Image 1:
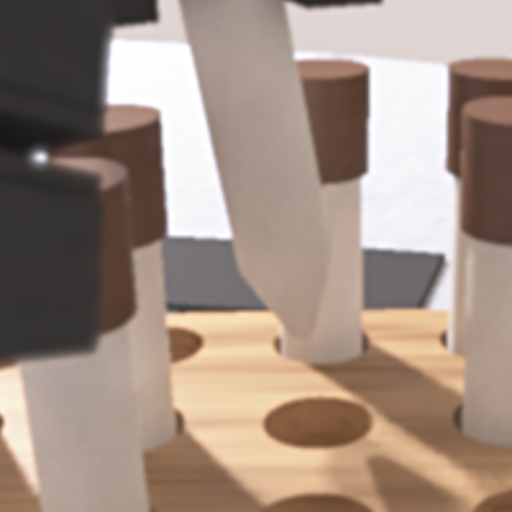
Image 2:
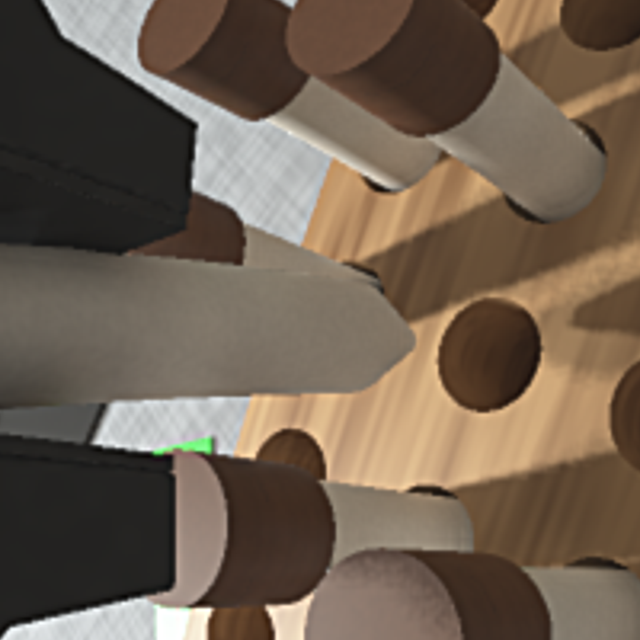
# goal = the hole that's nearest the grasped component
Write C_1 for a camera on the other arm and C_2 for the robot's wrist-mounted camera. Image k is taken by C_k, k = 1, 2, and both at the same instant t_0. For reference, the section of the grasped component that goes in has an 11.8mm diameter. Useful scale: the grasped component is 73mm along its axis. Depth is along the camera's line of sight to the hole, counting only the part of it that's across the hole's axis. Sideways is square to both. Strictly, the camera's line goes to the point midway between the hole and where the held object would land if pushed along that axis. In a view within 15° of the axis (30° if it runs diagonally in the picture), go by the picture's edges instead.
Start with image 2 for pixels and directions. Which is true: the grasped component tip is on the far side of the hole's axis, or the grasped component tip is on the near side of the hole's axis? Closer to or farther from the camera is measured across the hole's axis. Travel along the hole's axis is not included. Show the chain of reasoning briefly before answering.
Image 2: tip at (405, 340), hole at (487, 353)
Image 1: tip at (302, 334), hole at (318, 421)
Let g be the gap along the axis, d the offset away from image 2's camera, and s the offset downward in image 2
s ≈ 2.2 mm
In image 2 it looks 9.1 mm out along the axis: 0.53 g + 0.85 d - 0.02 s = 9.1
In image 1 it looks 11.2 mm out along the axis: 0.88 g + 0.47 d + 0.05 s = 11.2
Solving: g = 10.3 mm, d = 4.3 mm
Answer: Far side
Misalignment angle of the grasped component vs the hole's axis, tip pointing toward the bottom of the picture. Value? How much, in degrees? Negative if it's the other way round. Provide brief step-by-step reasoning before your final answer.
Tip at (405, 340)
50 mm back along its center line: (22, 326)
If it were straight, that would be at (24, 211)
The difference has a component of 108.2 px toward the bottom of the picture
At about 13.73 px/mm, that's 108.2 / 13.73 = 7.9 mm
Its tail end leans asin(7.9 / 50) = 9° that way, so its tip points toward the top of the picture
Answer: -9
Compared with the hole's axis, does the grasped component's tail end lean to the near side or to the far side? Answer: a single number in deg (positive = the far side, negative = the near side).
-5
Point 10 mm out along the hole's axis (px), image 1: (316, 350)
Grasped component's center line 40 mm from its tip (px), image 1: (237, 30)
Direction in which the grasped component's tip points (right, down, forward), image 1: [0.13, 0.81, 0.58]
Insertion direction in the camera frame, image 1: [-0.03, 0.86, 0.51]
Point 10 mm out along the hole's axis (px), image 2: (443, 335)
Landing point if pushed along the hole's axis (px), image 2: (452, 358)
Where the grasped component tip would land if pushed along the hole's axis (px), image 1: (305, 405)
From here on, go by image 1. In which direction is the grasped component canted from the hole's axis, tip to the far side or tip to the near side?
Far side
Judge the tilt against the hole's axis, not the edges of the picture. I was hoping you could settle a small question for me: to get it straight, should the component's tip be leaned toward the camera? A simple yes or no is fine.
Yes
